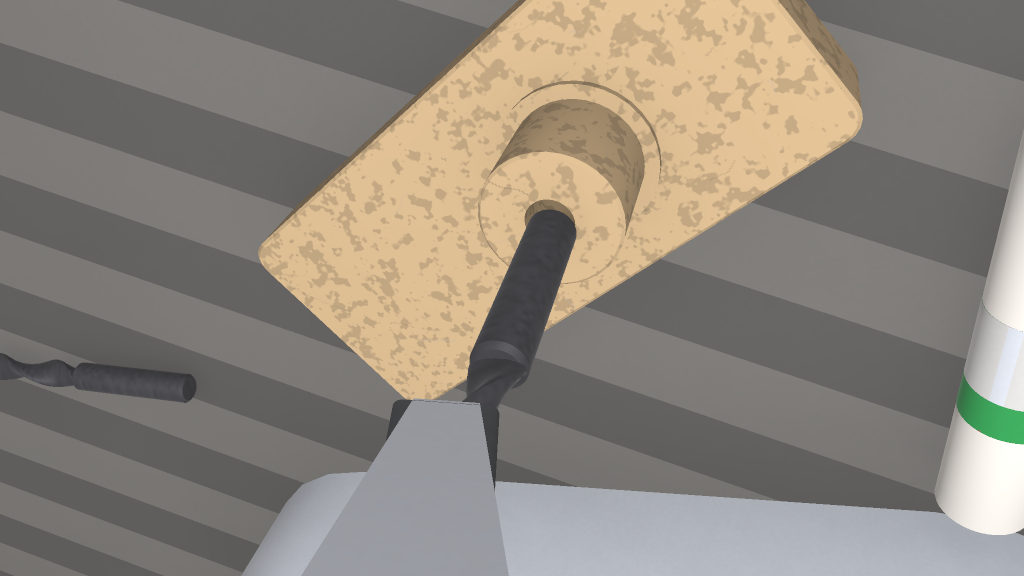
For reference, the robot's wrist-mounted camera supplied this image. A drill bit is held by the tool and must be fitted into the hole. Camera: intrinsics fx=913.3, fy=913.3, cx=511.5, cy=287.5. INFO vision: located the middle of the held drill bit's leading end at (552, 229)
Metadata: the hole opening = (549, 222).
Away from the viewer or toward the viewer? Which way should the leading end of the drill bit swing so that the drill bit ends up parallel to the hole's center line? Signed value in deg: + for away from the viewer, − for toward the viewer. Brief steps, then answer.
If it were straight, the drill bit would be seen about 33° from end-on
It's seen about 32° from end-on
Its rear end leans 33 - 32 = 1° toward the viewer, so its leading end points away from the viewer
Answer: -1
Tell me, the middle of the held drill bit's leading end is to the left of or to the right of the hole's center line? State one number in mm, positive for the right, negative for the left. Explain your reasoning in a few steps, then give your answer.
Leading end at (552, 229), hole at (549, 222)
Gap along the axis ≈ 1.1 mm
Pushed straight in, it lands at (554, 224)
Its miss has a component of 5.6 px to the right
Scale that way ≈ 8.42 px/mm
Offset = 5.6 / 8.42 = 0.7 mm
Answer: 0.7
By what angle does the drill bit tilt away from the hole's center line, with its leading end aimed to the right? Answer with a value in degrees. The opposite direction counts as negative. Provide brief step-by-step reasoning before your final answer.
Leading end at (552, 229)
20 mm back along its center line: (513, 328)
If it were straight, that would be at (508, 329)
The difference has a component of 4.4 px to the right
At about 9.97 px/mm, that's 4.4 / 9.97 = 0.4 mm
Its rear end leans asin(0.4 / 20) = 1° that way, so its leading end points to the left
Answer: -1
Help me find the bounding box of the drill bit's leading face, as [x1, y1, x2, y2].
[533, 211, 572, 246]
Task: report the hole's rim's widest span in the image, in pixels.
52 px
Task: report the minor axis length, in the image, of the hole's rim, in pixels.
44 px
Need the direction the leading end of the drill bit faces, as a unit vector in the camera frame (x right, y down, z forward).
[0.23, -0.55, 0.80]
